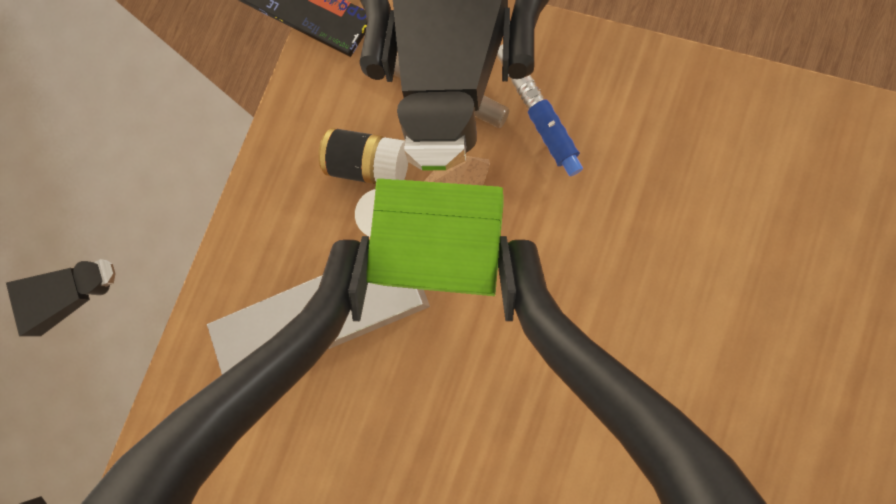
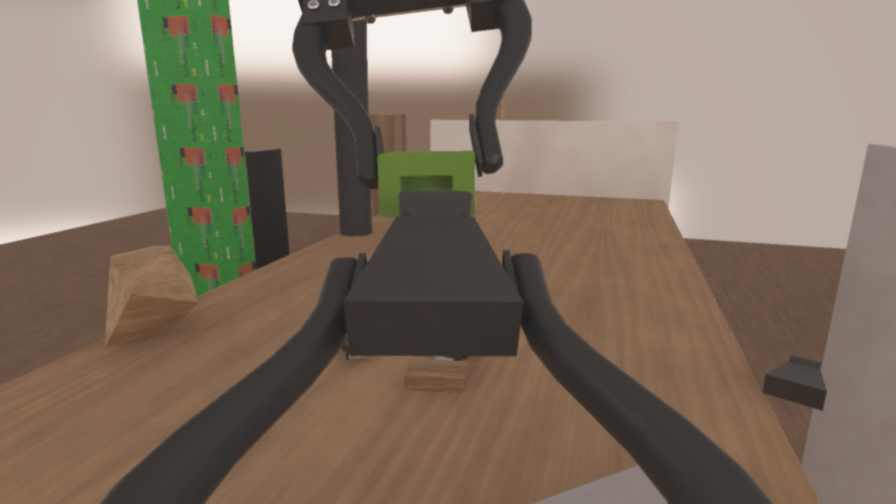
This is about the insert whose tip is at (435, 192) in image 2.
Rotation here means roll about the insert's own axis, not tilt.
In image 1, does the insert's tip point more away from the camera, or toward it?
Toward
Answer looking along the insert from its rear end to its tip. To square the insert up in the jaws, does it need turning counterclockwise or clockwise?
Counterclockwise
